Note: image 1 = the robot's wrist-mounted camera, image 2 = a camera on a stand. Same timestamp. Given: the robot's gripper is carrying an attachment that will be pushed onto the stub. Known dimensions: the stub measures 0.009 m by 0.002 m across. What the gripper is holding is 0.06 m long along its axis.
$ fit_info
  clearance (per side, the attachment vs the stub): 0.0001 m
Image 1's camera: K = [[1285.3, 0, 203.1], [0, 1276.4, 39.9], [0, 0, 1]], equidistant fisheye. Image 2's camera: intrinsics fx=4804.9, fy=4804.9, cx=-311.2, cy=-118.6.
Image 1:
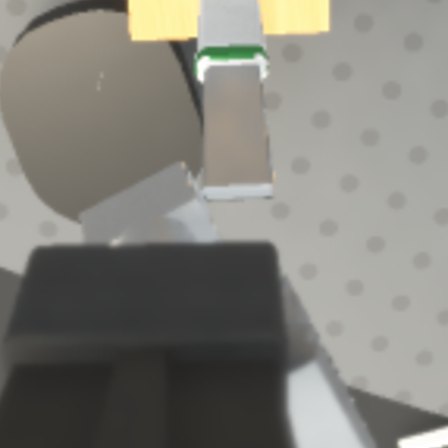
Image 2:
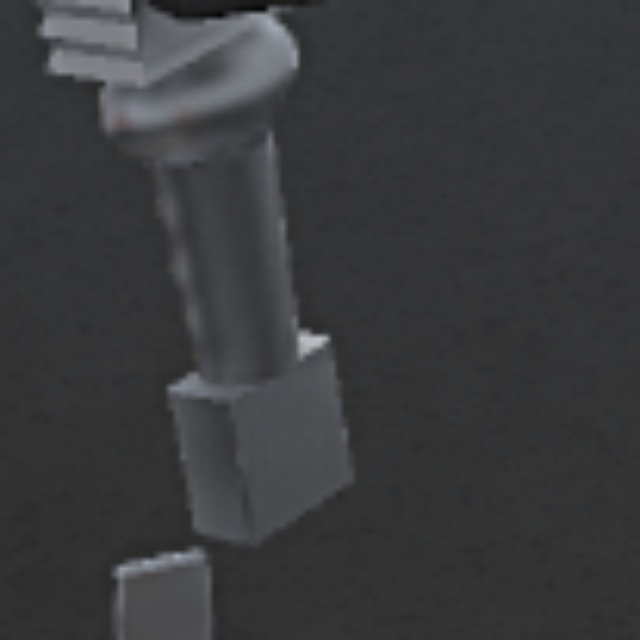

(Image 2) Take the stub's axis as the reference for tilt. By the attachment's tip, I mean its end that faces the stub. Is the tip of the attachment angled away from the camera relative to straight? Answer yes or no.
yes
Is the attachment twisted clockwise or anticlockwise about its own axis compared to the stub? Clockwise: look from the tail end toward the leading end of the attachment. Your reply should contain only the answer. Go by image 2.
anticlockwise
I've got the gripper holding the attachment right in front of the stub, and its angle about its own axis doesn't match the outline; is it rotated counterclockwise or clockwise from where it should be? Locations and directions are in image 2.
It's rotated 24° counterclockwise from where it should be.
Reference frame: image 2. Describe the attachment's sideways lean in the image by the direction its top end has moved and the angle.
Left, 6°
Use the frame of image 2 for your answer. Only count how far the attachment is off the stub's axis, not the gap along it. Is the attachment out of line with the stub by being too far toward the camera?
No
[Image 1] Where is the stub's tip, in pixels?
[238, 194]
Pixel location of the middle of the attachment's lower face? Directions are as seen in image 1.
[143, 210]
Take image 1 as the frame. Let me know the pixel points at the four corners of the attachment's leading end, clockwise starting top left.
[78, 213], [182, 158], [209, 207], [106, 260]
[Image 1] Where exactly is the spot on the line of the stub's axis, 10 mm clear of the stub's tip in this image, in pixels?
[240, 227]
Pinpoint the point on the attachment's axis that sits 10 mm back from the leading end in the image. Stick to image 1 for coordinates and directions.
[151, 240]
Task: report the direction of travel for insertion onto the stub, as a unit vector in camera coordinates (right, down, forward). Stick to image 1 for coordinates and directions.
[0.01, -0.27, 0.96]
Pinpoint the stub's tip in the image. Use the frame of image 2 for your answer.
[160, 559]
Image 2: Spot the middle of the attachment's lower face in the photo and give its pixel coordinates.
[275, 508]
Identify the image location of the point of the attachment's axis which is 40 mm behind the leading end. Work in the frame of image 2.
[199, 87]
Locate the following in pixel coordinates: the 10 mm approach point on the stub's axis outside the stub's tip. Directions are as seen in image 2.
[153, 450]
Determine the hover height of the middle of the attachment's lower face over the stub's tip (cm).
0.24 cm
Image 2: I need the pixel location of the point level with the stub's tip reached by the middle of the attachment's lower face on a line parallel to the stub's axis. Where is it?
[277, 534]
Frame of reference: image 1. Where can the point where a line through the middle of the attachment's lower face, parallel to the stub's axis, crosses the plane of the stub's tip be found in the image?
[144, 202]
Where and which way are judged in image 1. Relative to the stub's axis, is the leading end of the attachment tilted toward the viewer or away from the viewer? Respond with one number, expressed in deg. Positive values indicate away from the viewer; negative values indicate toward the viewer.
3
